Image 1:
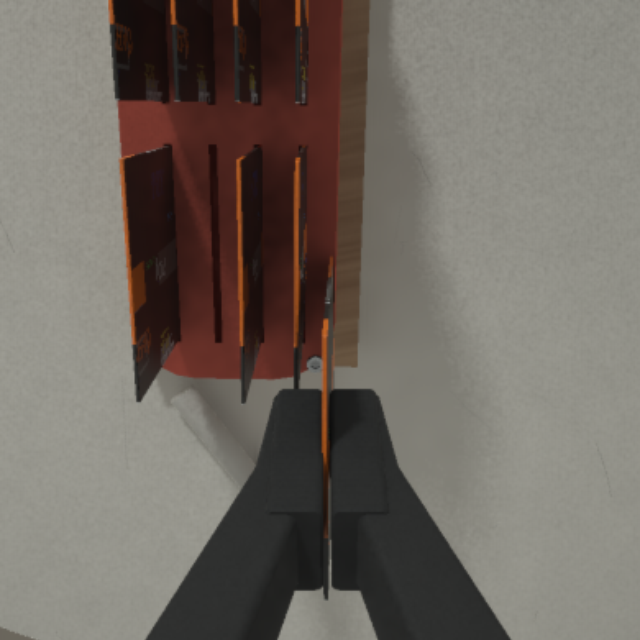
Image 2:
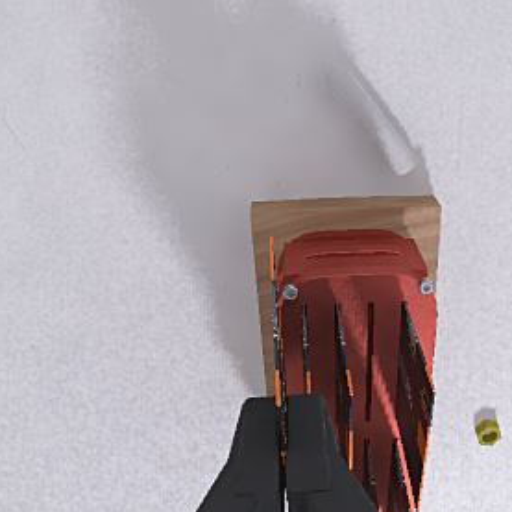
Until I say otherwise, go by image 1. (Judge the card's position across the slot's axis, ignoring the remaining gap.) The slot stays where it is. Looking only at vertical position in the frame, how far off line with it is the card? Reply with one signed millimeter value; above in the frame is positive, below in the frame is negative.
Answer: -29.2 mm
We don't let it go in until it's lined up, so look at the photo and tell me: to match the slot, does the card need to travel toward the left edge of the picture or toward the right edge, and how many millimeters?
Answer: Toward the left edge, 32.8 mm
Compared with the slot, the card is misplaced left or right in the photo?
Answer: Right
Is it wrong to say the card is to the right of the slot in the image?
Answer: No
